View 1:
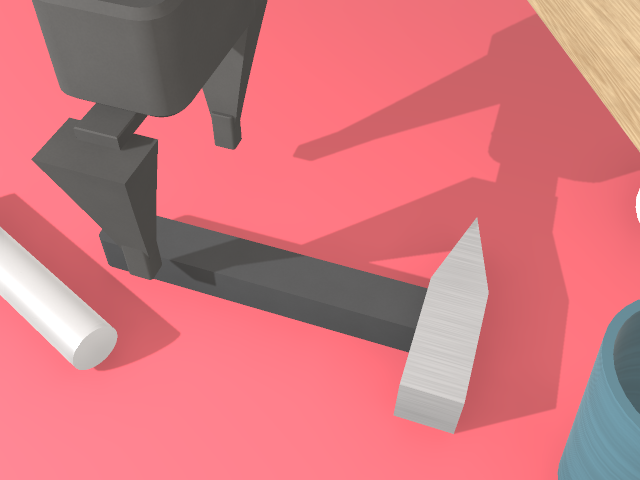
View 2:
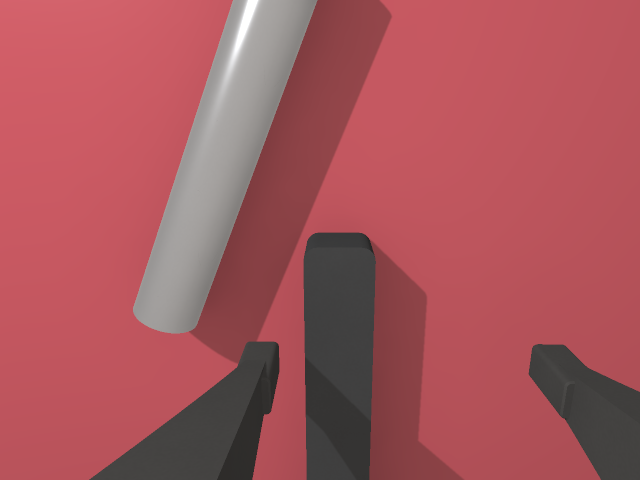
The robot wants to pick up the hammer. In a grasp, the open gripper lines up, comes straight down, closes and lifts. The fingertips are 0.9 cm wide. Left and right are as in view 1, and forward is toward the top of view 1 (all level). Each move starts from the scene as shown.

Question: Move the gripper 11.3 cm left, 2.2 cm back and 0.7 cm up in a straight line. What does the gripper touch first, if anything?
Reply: Nothing

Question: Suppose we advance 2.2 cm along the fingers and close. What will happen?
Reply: It swings in the fingers, since they grip too far from its center of mass.
